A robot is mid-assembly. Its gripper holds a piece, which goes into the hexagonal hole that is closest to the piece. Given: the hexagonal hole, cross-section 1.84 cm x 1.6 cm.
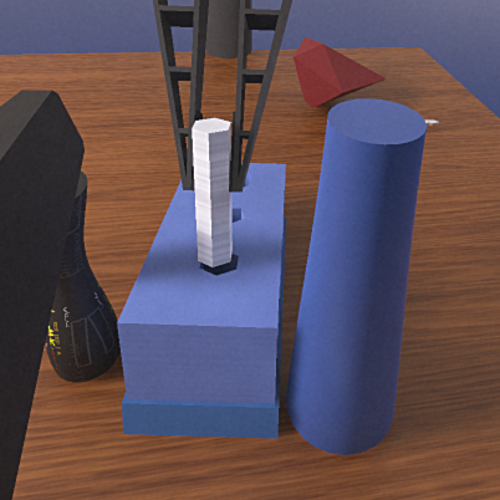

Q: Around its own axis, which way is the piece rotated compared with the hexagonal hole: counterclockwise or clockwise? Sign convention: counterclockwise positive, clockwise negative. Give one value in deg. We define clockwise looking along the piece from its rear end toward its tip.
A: 0
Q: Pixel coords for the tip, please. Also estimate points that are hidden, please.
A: (215, 255)
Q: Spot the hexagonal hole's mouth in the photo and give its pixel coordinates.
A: (219, 262)
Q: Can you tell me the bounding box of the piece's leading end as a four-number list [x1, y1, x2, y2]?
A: [198, 245, 232, 266]
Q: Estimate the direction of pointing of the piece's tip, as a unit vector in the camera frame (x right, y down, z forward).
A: [-0.04, 0.92, 0.40]
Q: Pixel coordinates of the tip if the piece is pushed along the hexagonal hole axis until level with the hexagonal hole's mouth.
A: (215, 261)
